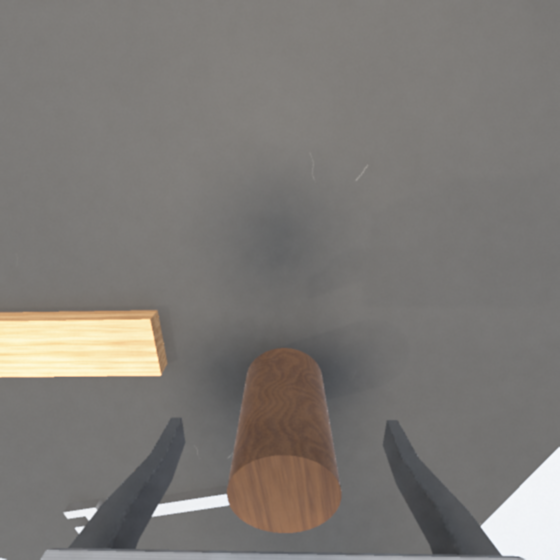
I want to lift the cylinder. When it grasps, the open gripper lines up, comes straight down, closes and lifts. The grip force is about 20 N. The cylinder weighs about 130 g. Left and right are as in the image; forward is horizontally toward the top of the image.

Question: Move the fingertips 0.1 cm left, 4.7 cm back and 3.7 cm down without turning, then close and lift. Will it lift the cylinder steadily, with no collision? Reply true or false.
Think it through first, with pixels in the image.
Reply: Open fingertips: [209, 440] and [354, 441]
Their height above the table: 5.6 cm
Way in: clear.
The fingers overlap it by 3.1 cm from their tips.
Width at the pads: 5.5 cm
Once gripped, the pads press on it head-on.
Weight: about 130 g
Center of mass: [284, 426], 0.2 cm horizontally from the middle of where it's gripped
The pads can hold that.
Answer: true
